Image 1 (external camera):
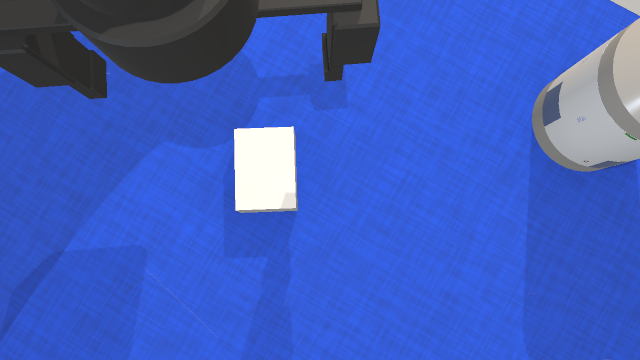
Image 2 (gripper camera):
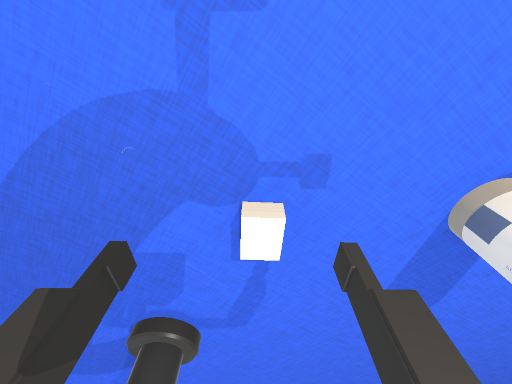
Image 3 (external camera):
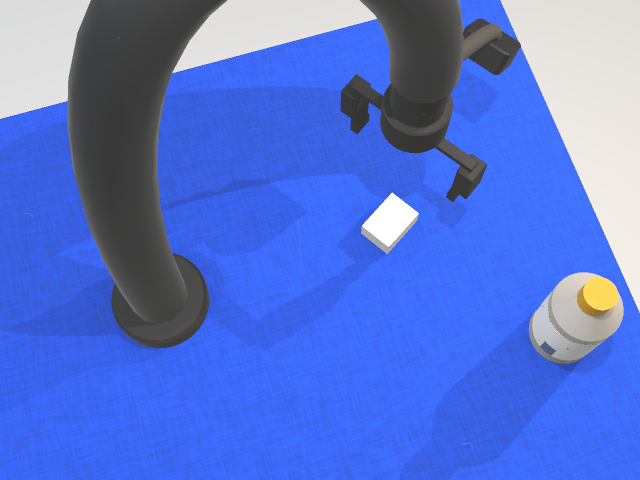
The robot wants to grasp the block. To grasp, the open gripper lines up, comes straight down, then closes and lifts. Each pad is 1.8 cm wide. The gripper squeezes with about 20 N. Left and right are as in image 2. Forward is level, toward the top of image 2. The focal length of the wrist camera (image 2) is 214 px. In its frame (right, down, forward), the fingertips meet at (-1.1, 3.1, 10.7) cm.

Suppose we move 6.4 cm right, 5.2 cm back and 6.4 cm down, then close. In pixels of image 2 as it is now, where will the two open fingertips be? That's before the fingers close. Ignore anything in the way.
(258, 239) and (374, 239)

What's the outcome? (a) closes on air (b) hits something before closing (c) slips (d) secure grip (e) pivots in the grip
b
